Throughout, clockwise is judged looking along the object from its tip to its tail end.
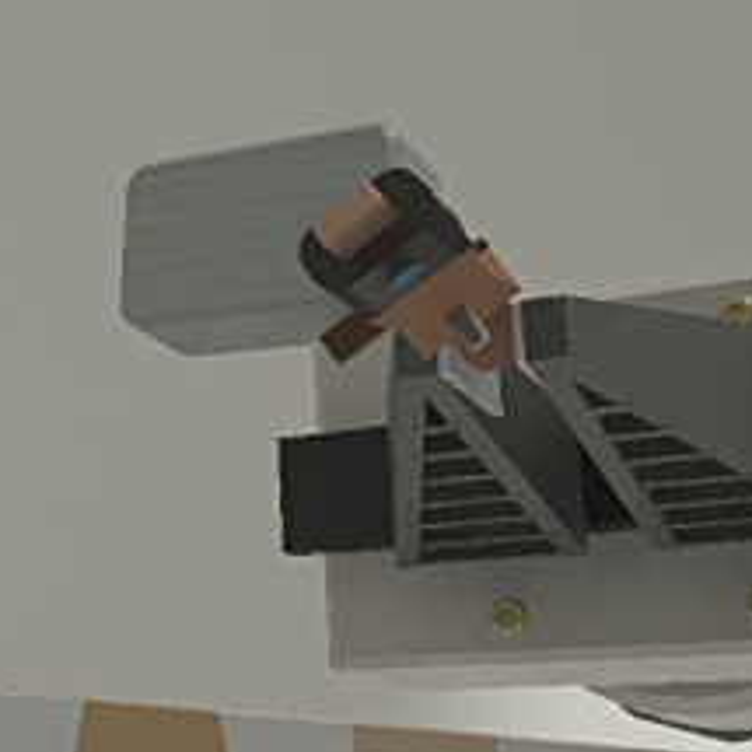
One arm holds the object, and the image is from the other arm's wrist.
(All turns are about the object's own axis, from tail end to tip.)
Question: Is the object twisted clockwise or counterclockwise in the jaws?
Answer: Counterclockwise
